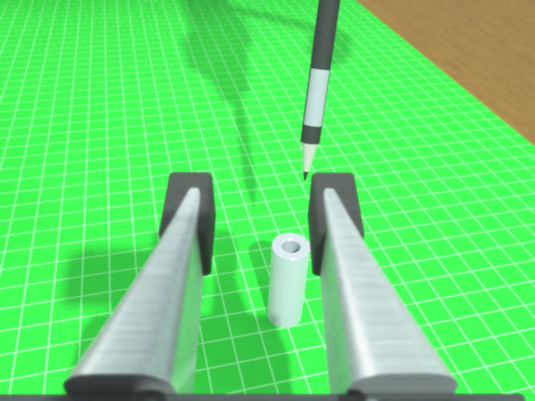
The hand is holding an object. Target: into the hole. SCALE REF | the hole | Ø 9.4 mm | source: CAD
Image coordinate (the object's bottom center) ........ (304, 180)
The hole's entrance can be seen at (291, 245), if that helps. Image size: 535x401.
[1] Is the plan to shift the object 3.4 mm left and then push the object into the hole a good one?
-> No. Swing the object's top 20° toward the camera, pivoting on its bottom. Then make that move, and guide it straight in.
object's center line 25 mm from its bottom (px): (312, 127)
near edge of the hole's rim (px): (290, 251)
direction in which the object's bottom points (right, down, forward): [-0.11, 0.94, 0.32]
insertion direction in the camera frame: [-0.04, 0.78, 0.62]
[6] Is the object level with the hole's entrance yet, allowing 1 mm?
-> no
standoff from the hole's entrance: 41.9 mm
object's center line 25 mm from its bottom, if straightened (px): (309, 133)
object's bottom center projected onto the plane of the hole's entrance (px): (297, 245)
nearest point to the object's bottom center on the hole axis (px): (297, 179)
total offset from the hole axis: 3.4 mm
